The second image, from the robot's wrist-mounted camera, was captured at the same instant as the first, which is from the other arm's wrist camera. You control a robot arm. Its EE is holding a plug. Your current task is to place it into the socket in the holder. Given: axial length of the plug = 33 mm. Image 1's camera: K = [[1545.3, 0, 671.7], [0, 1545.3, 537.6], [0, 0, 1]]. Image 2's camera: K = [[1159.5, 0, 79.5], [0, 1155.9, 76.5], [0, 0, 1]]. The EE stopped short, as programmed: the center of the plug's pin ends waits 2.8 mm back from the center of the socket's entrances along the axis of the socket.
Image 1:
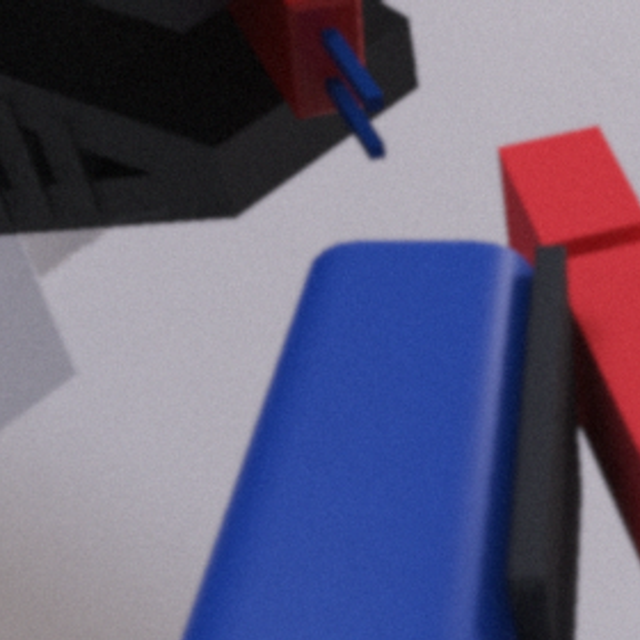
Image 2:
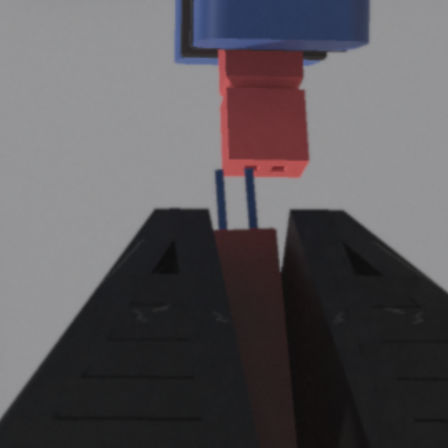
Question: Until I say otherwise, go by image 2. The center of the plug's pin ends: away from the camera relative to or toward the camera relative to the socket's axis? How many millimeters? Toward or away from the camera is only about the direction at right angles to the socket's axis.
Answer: toward, 7.8 mm
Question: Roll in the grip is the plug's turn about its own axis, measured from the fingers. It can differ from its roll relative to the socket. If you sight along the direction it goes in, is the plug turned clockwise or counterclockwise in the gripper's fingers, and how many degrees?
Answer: Counterclockwise, 6.5 degrees
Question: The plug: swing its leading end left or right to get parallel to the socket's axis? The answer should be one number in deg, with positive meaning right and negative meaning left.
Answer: +2.0
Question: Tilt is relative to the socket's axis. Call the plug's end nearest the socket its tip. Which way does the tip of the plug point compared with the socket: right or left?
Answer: Left
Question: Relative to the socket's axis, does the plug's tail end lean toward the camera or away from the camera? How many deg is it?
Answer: toward, 7.8°
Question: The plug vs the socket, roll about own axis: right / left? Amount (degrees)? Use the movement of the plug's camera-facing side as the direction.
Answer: left, 6.5°
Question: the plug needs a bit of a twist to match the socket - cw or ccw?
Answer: cw
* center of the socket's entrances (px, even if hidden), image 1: (553, 200)
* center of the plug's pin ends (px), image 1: (376, 128)
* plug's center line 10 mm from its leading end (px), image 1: (303, 20)
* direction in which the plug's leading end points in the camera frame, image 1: [0.47, 0.68, -0.56]
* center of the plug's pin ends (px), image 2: (233, 170)
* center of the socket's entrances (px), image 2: (265, 168)
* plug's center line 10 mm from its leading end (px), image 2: (241, 279)
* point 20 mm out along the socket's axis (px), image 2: (275, 388)
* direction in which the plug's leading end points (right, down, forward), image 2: [0.00, -0.85, 0.52]
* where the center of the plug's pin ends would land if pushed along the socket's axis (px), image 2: (232, 140)
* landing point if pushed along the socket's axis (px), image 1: (391, 164)
